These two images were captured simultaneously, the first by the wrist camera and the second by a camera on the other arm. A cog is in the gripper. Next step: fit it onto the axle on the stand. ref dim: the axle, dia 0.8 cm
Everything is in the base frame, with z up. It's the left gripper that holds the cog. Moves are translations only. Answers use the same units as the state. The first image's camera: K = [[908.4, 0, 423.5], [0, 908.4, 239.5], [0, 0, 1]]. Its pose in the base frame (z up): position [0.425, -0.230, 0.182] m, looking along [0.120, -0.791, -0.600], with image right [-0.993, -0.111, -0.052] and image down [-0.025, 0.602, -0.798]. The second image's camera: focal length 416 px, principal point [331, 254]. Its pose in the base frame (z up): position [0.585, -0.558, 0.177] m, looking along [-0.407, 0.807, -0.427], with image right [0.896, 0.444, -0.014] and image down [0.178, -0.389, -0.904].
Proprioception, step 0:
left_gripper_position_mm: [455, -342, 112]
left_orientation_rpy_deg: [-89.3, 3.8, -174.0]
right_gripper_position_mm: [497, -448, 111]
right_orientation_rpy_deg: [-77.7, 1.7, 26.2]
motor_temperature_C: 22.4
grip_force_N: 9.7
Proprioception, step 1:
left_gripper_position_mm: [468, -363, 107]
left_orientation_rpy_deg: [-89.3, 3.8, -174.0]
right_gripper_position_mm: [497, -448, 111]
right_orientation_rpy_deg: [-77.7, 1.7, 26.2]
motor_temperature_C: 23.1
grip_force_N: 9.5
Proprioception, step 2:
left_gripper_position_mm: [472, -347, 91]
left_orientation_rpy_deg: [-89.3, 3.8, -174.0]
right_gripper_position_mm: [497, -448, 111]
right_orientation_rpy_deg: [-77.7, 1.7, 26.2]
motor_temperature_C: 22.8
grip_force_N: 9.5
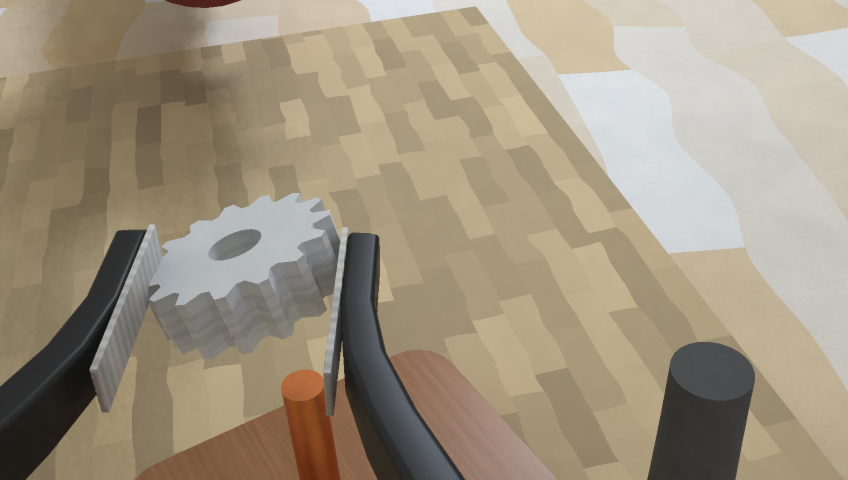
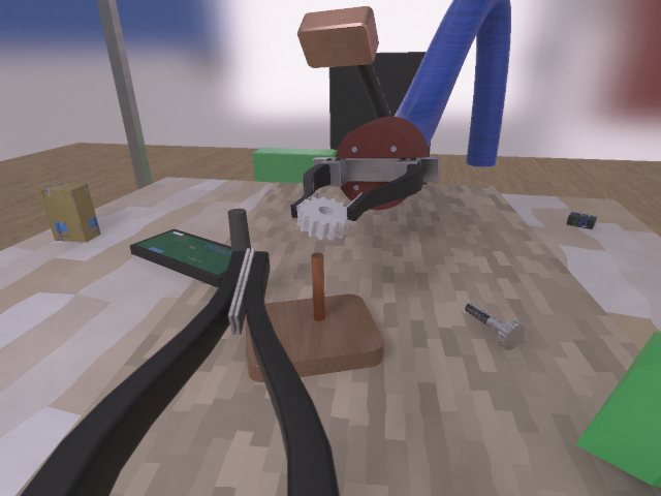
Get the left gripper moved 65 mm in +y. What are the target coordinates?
[472, -282, 91]
